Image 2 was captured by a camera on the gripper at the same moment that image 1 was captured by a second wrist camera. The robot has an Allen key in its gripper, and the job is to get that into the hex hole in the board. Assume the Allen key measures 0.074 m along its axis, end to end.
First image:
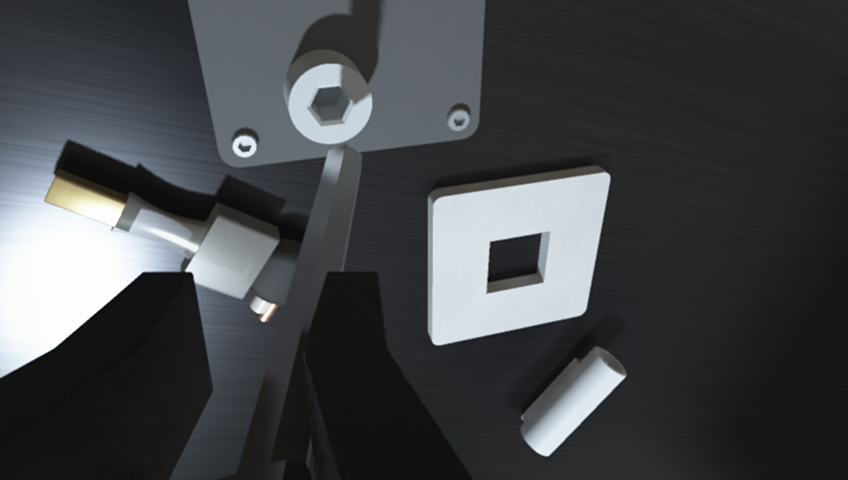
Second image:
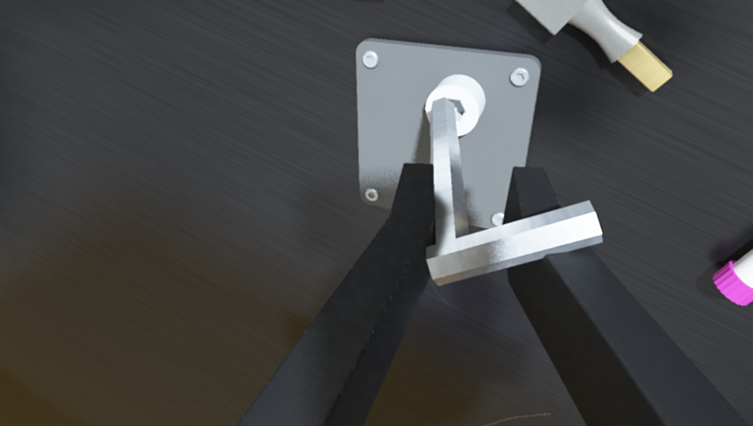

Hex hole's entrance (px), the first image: (331, 105)
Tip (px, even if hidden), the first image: (345, 160)
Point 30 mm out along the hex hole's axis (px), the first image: (362, 172)
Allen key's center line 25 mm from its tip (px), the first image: (328, 234)
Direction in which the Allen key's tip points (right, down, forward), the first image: [0.00, -0.56, 0.83]
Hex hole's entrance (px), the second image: (451, 111)
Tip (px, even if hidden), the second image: (442, 107)
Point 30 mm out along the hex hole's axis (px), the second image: (423, 153)
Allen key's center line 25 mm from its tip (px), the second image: (444, 146)
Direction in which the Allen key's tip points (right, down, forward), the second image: [0.08, -0.54, 0.84]
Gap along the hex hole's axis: 0.0127 m
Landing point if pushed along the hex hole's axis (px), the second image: (453, 92)
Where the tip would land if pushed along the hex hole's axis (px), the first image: (333, 133)
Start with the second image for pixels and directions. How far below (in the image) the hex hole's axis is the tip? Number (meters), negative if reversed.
-0.0061
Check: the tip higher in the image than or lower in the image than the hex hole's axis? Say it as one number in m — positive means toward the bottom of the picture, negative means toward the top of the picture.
-0.0061
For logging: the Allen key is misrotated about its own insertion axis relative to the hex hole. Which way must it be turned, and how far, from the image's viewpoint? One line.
clockwise 23 degrees
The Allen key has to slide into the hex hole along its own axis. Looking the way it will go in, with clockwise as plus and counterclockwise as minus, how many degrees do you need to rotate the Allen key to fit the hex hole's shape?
+23°
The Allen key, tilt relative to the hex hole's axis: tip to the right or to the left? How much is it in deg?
17° left
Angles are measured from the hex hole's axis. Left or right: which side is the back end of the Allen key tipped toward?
Right
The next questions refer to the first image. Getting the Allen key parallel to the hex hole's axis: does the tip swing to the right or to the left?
Left
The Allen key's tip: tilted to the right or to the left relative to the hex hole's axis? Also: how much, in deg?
16° right
